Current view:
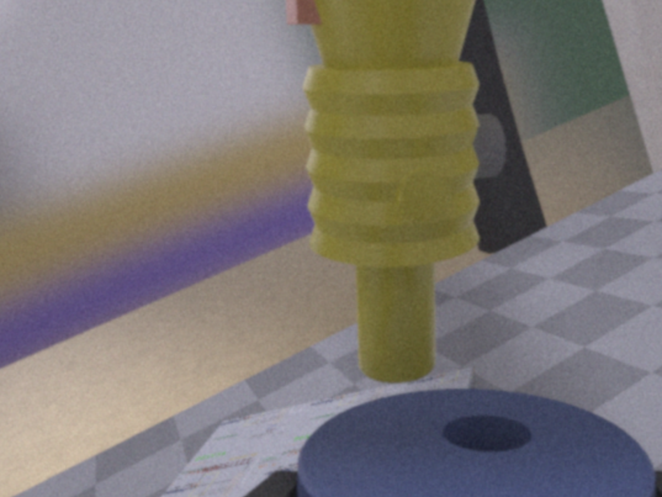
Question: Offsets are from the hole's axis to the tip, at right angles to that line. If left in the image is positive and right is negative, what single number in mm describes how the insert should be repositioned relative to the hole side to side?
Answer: -10.8 mm
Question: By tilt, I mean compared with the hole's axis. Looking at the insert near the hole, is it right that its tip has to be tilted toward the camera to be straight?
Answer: Yes
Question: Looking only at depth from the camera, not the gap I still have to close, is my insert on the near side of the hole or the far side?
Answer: It's on the far side.
